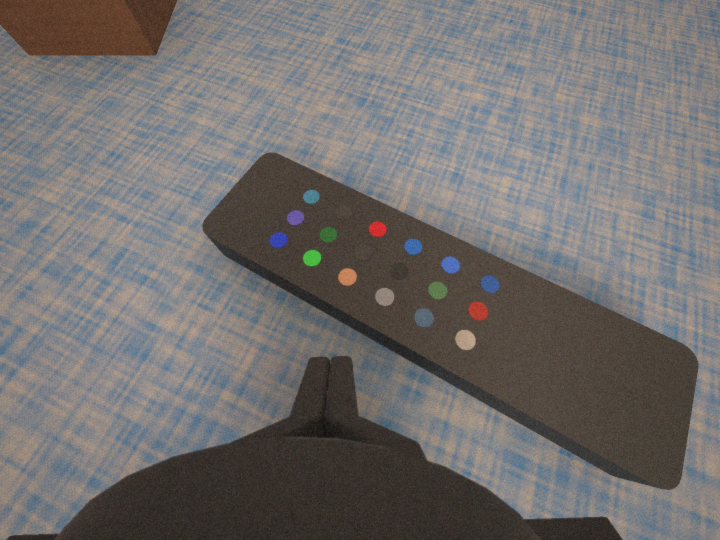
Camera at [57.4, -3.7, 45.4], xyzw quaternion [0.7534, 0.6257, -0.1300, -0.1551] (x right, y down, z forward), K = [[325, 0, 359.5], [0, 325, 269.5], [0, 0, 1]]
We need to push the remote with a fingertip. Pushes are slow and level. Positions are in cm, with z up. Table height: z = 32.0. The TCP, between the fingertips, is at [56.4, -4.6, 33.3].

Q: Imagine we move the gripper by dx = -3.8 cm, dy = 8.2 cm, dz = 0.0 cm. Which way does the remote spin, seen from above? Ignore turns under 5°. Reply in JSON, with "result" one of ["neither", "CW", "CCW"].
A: {"result": "CCW"}

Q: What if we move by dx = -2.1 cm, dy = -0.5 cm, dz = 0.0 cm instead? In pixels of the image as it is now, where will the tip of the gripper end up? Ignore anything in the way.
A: [311, 328]
